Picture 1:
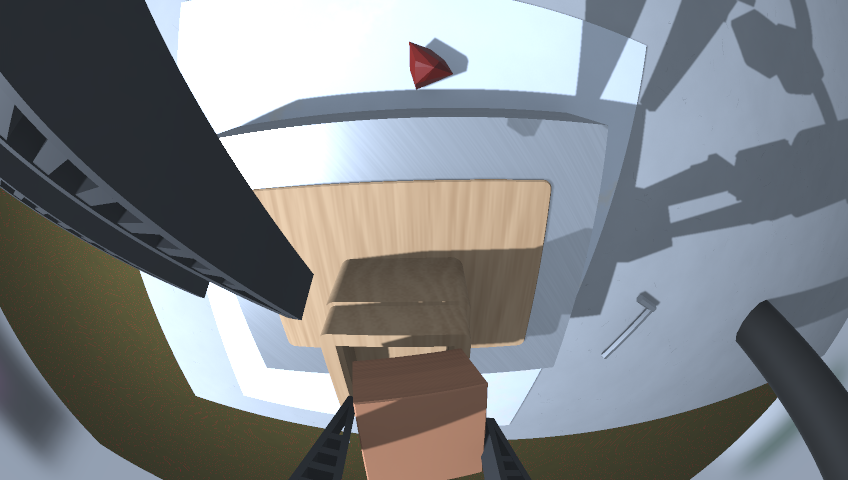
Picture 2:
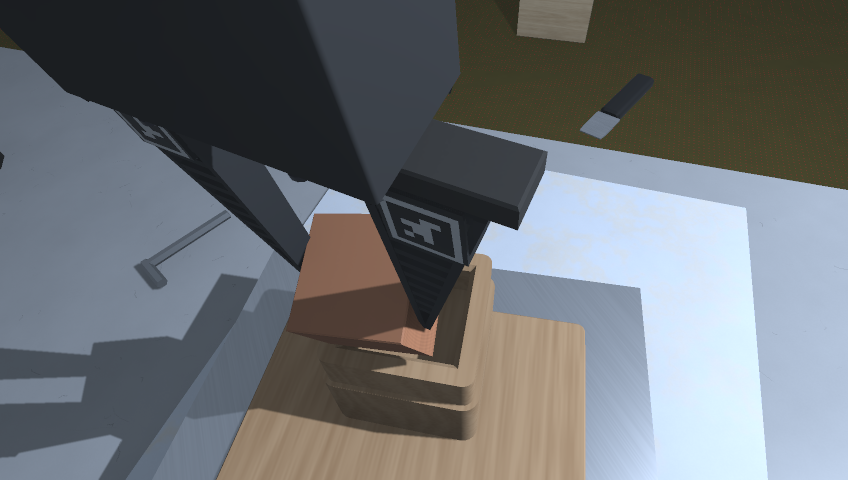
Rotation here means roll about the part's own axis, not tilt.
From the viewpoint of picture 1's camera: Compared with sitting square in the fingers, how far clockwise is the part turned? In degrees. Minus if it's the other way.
-17
